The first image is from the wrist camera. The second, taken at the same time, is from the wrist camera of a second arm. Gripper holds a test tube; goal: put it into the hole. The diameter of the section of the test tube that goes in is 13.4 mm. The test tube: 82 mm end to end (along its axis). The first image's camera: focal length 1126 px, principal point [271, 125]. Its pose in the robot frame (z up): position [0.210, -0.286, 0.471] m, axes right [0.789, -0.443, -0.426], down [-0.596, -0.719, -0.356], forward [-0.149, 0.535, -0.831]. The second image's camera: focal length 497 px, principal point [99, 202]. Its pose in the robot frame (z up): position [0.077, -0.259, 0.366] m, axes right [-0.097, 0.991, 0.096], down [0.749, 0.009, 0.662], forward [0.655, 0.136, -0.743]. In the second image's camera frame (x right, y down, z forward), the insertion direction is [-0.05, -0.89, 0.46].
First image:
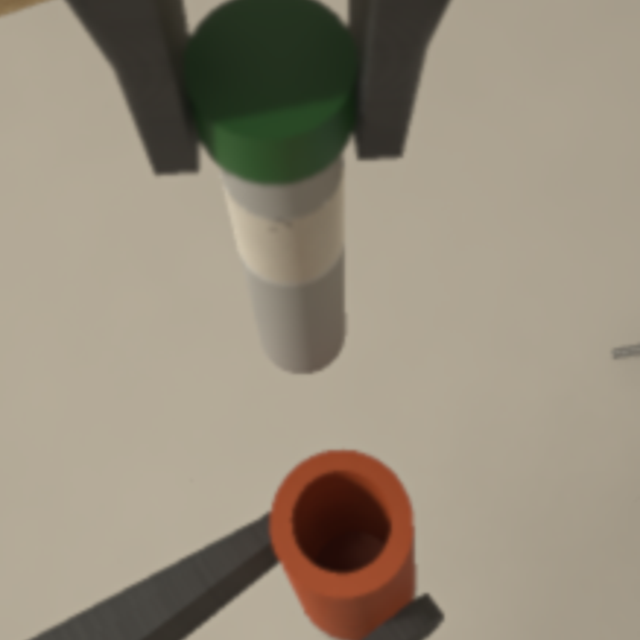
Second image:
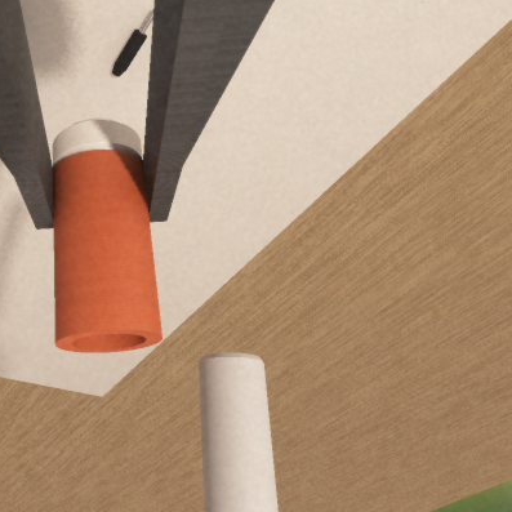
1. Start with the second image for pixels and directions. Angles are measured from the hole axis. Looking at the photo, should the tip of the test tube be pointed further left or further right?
It should be pointed further left.

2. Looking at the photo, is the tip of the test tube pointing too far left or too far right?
It's pointing too far right.

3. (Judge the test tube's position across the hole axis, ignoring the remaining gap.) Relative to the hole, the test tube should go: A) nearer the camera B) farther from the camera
A

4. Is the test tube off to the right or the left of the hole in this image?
The right

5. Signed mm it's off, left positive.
-23.9 mm

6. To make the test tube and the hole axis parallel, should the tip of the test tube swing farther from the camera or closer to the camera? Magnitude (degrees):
1° closer
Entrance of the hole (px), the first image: [341, 520]
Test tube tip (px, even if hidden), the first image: [302, 333]
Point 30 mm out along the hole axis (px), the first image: [325, 457]
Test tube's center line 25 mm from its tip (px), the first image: [296, 278]
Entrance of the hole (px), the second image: [108, 342]
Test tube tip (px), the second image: [230, 358]
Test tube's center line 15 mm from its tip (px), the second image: [235, 436]
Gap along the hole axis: 2.5 mm
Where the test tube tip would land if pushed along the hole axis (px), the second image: [228, 346]
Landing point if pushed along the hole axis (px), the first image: [304, 340]
